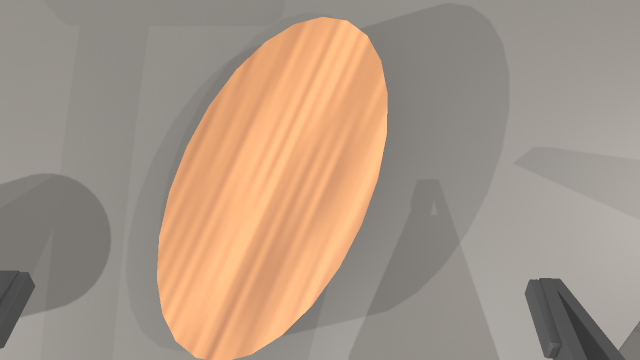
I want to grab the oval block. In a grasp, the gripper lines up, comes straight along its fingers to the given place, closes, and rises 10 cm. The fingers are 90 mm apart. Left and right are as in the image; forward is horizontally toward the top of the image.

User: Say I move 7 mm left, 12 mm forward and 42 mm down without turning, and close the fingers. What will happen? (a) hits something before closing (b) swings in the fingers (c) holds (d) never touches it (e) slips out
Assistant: c

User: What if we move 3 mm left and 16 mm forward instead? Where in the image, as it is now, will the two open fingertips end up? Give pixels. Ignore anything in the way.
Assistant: [18, 193] and [504, 198]
